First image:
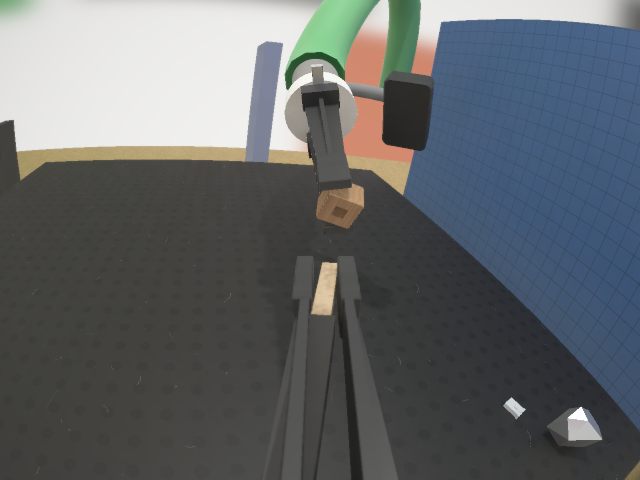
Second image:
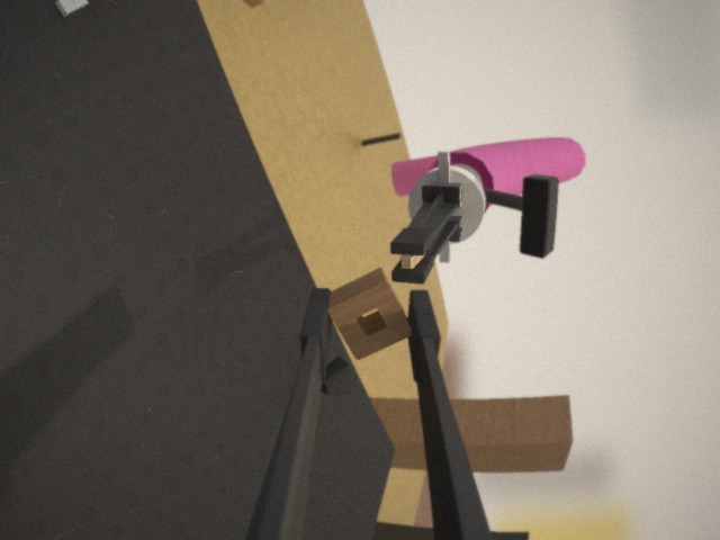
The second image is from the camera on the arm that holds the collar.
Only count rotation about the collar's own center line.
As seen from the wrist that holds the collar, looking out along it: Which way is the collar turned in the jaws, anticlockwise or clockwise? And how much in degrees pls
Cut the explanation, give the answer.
27° anticlockwise
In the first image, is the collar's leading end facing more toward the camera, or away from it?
Toward
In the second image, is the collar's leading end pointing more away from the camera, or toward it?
Away
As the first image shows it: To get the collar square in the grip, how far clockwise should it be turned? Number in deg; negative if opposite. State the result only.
-27
